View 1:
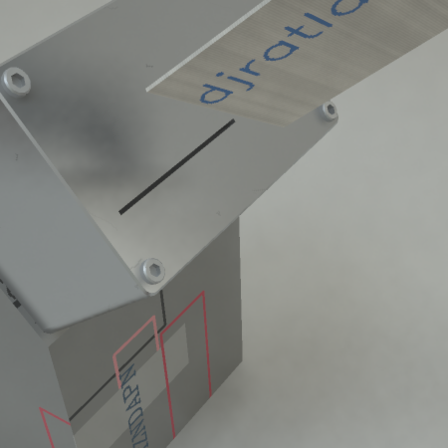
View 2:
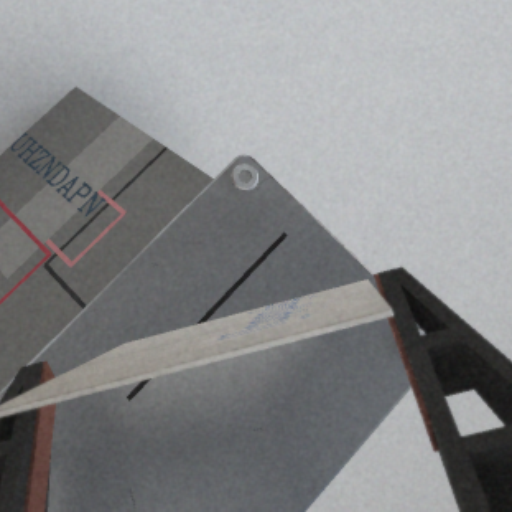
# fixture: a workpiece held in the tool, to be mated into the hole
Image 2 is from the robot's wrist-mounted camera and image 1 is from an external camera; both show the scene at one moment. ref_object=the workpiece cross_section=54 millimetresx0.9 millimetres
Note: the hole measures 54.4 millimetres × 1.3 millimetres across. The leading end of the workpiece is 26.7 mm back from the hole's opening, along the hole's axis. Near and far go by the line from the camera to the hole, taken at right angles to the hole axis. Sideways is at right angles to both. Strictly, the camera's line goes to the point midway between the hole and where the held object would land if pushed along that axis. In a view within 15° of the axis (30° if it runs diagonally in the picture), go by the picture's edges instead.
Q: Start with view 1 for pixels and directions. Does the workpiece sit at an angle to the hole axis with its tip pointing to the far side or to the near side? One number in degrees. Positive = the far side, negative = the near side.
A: -14
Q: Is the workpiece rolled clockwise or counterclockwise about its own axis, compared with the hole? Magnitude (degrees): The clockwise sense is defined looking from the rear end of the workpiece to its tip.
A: Clockwise, 31 deg
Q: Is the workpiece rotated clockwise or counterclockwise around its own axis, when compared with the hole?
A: Clockwise
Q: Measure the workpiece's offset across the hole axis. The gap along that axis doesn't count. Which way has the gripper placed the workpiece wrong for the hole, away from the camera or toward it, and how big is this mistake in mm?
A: Toward the camera, 3 mm.
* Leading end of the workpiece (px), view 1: (221, 110)
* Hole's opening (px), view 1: (181, 163)
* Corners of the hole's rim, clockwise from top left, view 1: (120, 209), (231, 119), (233, 123), (123, 213)
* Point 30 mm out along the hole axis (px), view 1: (250, 123)
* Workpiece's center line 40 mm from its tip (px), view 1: (355, 21)
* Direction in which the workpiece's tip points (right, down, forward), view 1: [-0.75, 0.28, 0.60]
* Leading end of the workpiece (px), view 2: (244, 314)
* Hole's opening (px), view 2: (209, 314)
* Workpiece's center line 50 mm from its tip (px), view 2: (216, 337)
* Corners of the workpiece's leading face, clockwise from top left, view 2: (130, 341), (361, 280), (362, 285), (131, 346)
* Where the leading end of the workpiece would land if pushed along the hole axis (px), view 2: (236, 325)
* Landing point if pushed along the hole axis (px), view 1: (161, 147)
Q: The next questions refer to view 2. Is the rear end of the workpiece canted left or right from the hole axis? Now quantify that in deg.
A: Left, 10 deg
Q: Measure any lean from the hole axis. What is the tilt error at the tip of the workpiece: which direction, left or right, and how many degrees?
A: Right, 10°
